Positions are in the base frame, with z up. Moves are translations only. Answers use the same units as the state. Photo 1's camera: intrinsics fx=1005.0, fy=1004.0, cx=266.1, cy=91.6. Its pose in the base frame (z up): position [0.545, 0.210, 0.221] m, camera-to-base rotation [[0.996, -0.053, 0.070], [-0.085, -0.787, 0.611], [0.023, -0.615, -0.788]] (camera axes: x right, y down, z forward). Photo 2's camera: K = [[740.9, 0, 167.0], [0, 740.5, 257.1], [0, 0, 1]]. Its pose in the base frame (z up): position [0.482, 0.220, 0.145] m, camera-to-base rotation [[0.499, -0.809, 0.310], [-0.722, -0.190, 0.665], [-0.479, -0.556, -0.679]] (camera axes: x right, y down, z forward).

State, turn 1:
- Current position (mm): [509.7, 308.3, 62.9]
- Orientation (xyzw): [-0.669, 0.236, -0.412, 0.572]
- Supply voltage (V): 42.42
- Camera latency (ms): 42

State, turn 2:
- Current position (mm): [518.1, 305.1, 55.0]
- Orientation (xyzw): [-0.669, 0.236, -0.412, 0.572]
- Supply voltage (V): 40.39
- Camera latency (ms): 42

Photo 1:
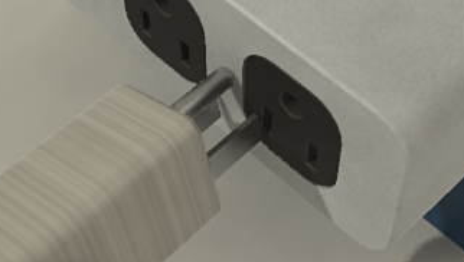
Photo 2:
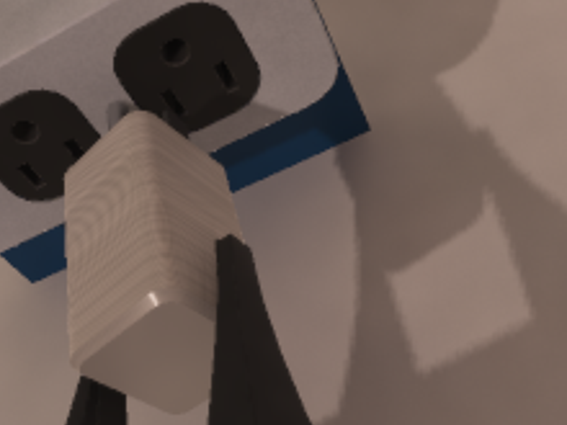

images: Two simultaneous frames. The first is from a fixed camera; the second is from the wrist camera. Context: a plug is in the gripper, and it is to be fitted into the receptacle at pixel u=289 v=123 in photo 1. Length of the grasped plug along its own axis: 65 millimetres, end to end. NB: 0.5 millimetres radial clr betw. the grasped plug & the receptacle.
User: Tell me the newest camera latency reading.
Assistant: 42 ms
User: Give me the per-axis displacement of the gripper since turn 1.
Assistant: [8.4, -3.2, -7.9]
